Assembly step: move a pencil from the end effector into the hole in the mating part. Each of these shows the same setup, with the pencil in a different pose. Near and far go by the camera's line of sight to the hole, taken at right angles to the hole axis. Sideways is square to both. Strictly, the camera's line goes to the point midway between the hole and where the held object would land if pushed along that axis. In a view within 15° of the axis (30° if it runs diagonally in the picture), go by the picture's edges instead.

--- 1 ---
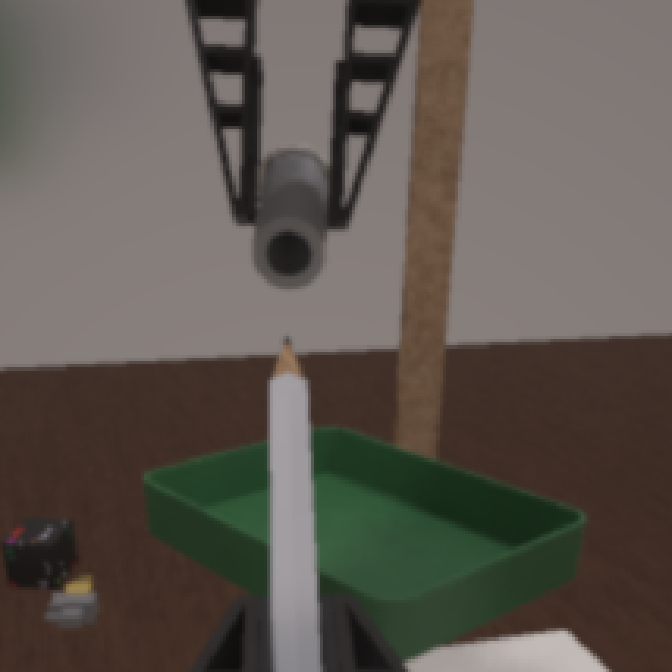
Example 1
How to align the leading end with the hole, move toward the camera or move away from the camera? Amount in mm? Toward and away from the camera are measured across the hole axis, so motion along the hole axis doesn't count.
13.4 mm toward

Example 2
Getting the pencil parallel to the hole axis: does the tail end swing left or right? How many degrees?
3° left

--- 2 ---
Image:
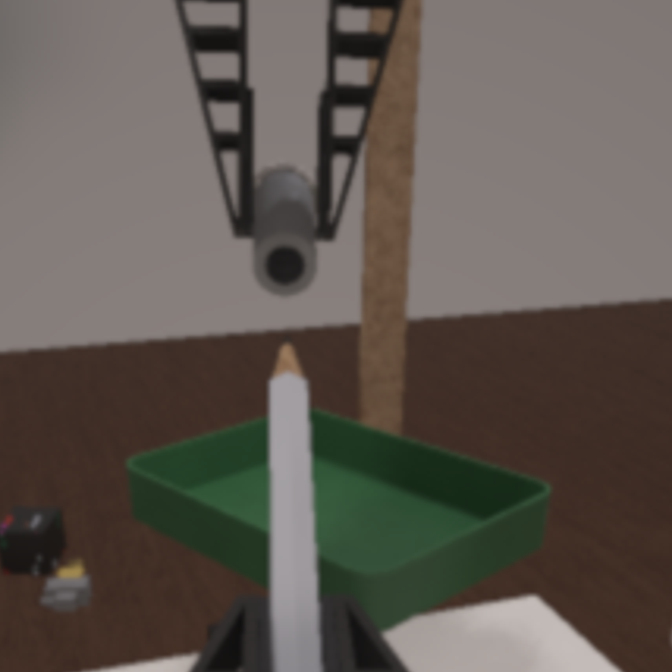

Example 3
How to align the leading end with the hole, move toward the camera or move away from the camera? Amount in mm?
0.0 mm

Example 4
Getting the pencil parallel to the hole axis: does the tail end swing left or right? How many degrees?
0°

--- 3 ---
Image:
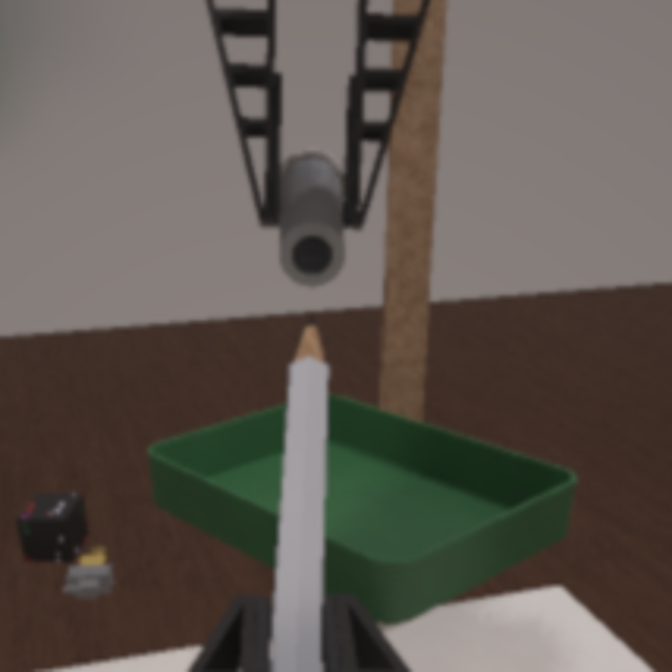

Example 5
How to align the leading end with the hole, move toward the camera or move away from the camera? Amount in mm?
1.8 mm away

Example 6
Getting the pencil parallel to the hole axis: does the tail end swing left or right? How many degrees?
2° right

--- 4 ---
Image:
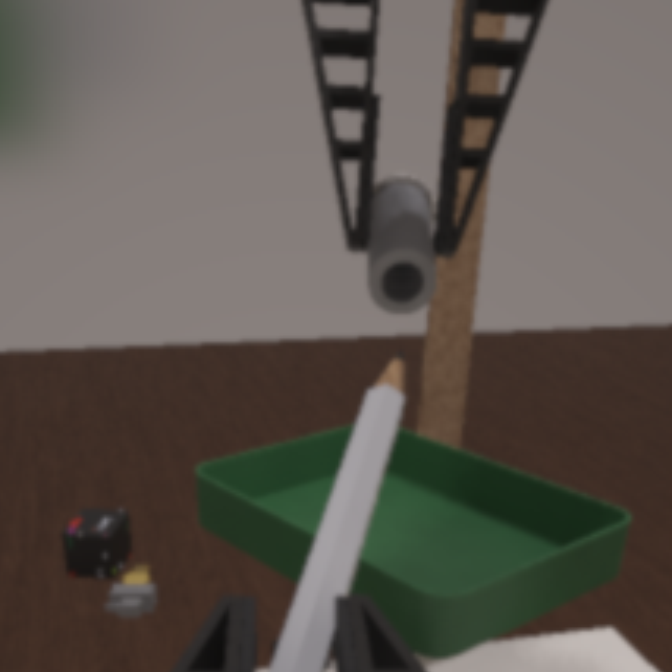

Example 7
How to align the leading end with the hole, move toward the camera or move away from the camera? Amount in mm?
5.1 mm toward

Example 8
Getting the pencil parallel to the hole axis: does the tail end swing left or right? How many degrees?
11° right

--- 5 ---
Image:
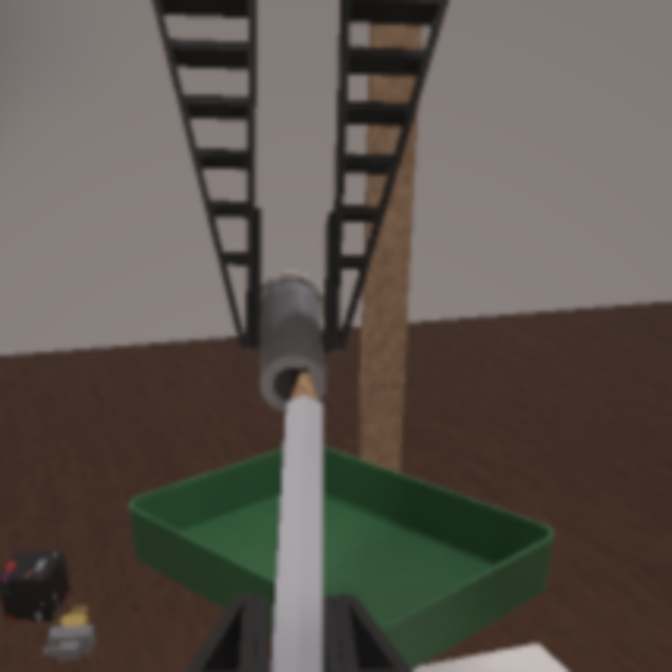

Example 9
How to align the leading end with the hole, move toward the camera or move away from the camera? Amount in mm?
11.8 mm away

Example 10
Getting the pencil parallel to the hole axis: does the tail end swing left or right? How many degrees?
2° right

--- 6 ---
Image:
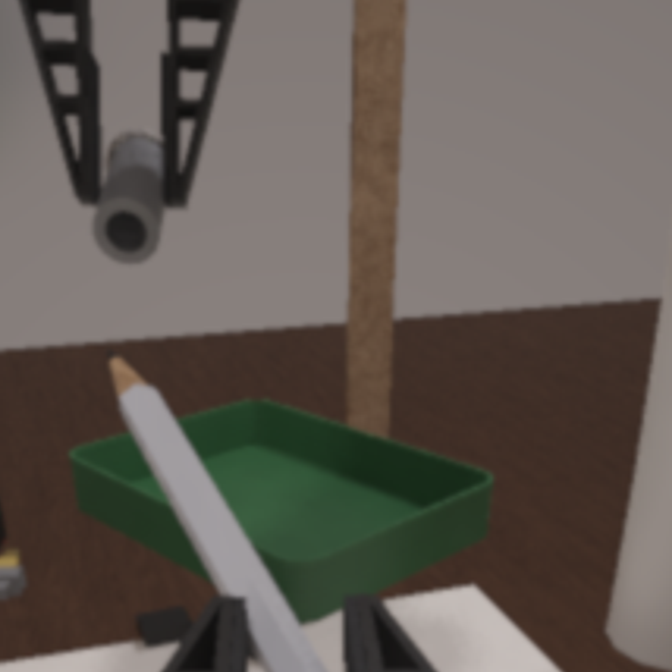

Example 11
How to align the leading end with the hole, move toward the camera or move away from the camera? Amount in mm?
5.9 mm toward

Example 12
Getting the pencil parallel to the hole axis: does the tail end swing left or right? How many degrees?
22° left

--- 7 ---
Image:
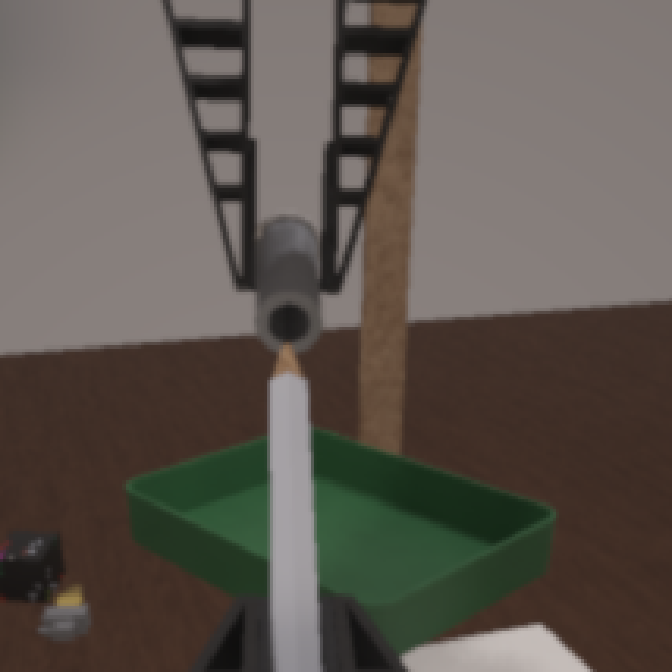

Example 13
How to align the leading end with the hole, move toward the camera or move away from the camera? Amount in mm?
5.0 mm away

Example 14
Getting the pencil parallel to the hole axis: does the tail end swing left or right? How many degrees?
0°

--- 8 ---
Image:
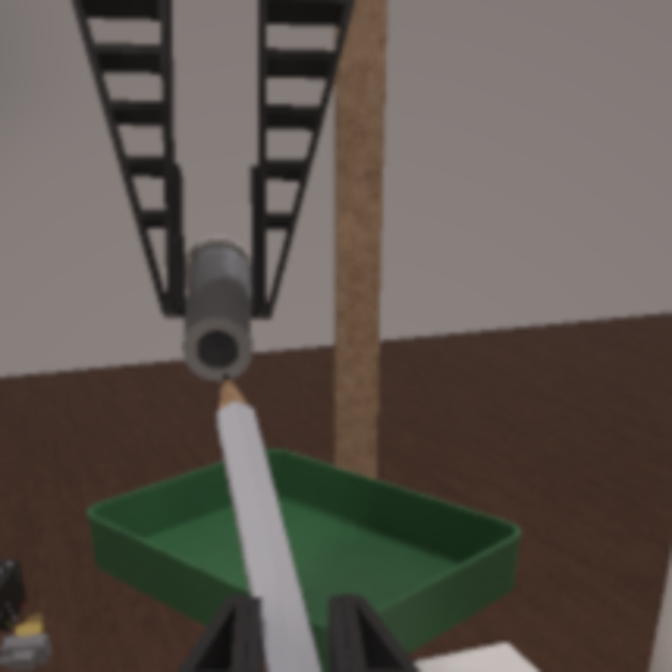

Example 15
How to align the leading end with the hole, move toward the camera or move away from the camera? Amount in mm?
1.5 mm toward

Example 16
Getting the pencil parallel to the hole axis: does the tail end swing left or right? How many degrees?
6° left
